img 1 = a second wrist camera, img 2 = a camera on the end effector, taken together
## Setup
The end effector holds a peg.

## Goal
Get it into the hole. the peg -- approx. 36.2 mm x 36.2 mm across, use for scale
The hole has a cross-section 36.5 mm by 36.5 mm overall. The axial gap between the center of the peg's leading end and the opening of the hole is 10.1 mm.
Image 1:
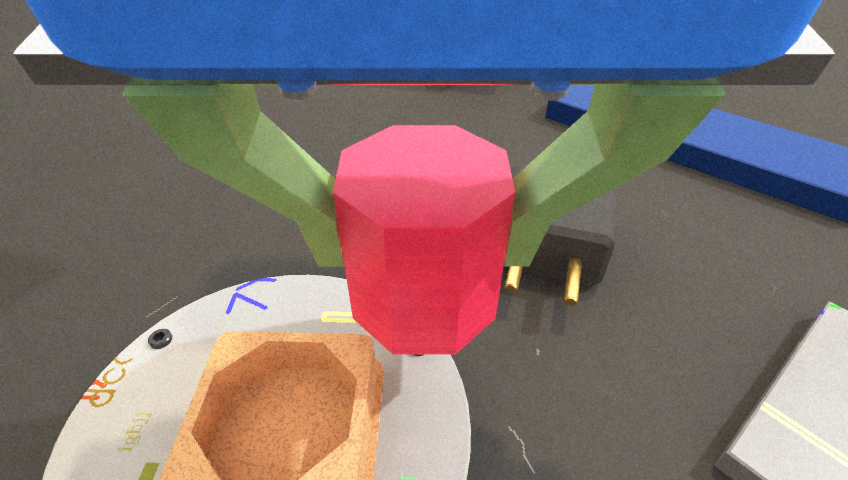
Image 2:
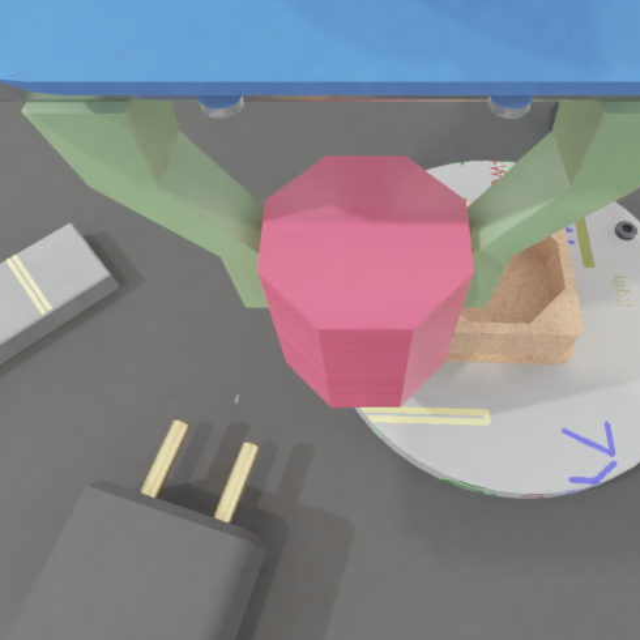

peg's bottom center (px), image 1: (424,296)
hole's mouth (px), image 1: (277,404)
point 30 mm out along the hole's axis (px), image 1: (247,329)
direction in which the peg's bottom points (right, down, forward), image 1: [0.00, 0.73, 0.68]
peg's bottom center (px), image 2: (365,332)
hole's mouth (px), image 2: (494,262)
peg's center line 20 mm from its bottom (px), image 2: (365,291)
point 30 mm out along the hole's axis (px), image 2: (520,193)
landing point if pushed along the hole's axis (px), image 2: (365,349)
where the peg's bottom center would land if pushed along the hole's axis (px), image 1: (424,319)
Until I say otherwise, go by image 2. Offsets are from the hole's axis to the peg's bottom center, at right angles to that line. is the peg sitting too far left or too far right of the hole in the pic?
too far left
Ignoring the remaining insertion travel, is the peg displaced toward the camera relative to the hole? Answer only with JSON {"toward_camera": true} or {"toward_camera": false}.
{"toward_camera": true}
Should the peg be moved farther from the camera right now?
Yes
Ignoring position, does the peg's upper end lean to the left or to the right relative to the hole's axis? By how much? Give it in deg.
0 degrees
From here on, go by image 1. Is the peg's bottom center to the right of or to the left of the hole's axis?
right
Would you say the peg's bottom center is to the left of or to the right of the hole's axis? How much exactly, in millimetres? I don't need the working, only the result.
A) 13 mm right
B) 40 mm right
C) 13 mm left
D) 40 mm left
B
